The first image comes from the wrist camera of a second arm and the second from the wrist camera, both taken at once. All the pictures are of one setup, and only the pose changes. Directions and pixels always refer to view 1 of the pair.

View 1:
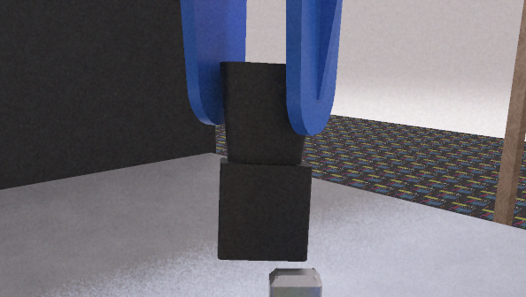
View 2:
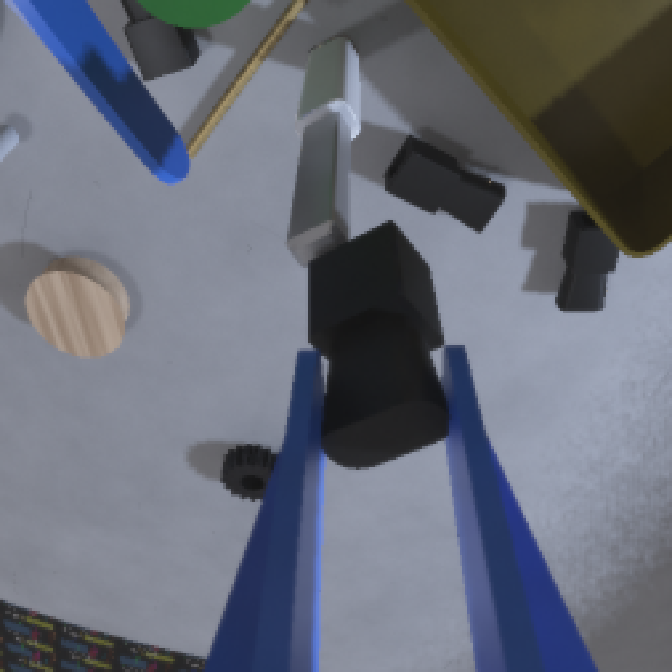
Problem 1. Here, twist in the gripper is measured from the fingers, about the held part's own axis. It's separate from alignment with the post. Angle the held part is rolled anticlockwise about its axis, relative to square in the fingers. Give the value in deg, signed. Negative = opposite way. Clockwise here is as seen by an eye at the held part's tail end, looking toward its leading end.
+30

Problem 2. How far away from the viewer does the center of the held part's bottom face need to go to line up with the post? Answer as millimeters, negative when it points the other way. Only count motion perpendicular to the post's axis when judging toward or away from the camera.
-7.9

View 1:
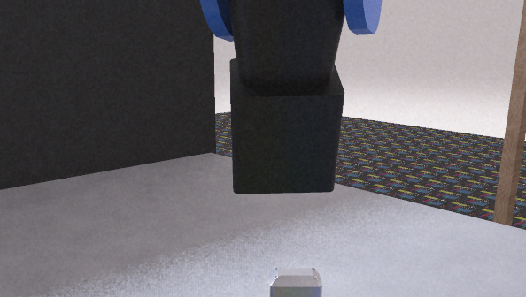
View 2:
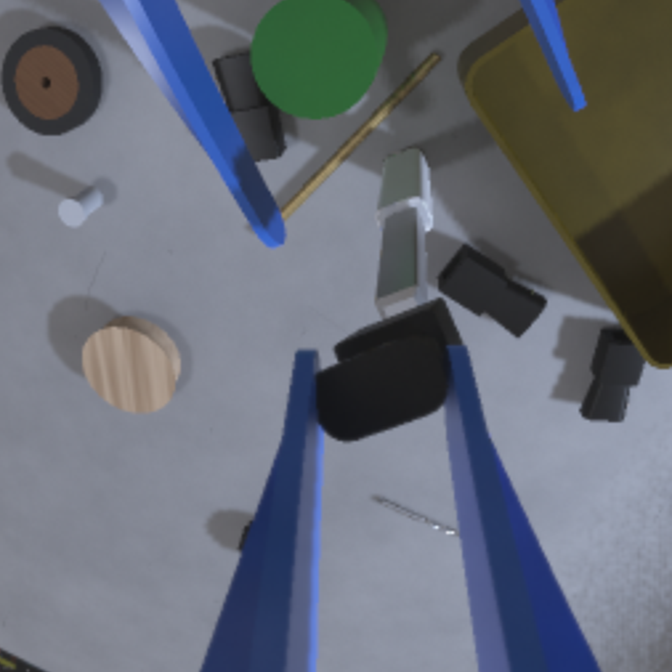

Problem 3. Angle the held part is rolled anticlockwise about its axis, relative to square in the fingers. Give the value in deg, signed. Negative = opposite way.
+21

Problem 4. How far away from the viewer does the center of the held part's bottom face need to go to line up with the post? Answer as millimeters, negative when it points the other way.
+1.2

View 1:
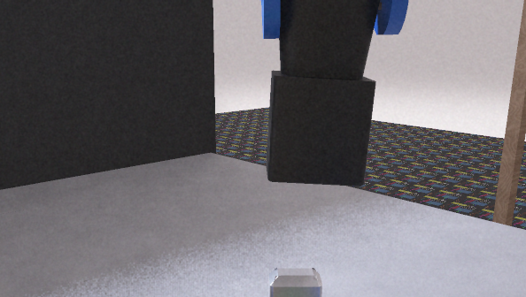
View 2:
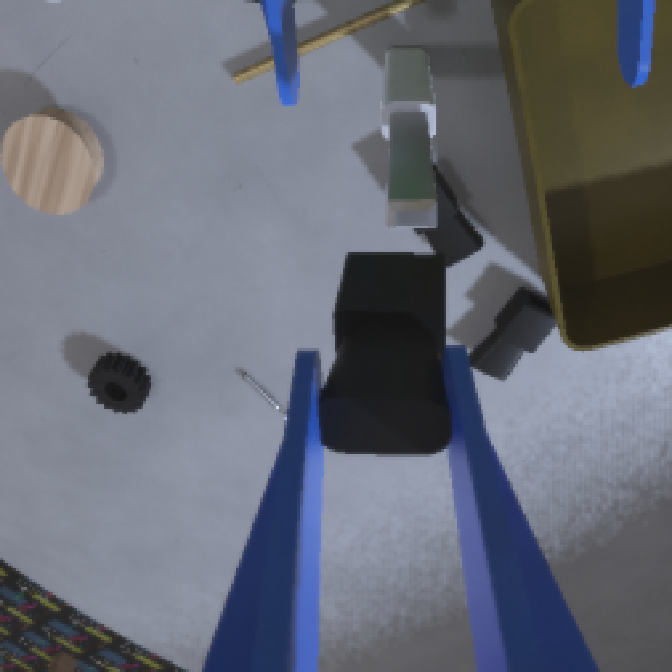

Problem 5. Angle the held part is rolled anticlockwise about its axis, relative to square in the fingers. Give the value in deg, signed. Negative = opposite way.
0

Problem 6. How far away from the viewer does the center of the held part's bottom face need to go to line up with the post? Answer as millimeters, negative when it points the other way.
-5.4

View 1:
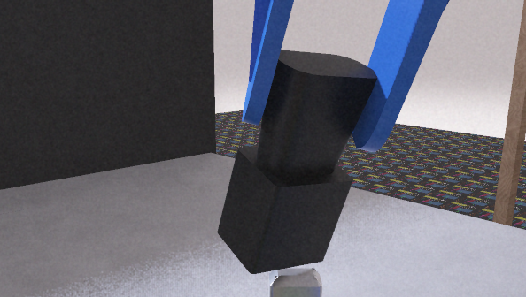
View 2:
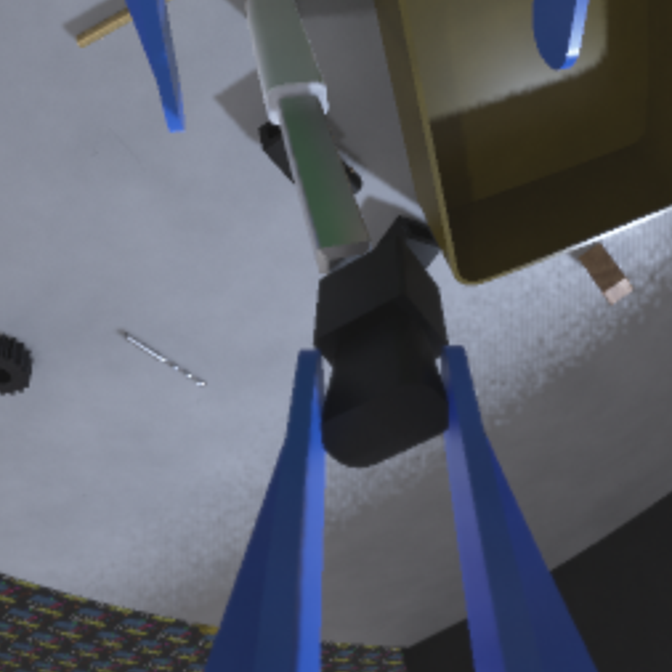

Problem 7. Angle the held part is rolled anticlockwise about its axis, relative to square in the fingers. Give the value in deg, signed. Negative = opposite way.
+32

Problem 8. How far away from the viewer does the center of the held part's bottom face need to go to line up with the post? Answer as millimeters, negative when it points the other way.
-2.8
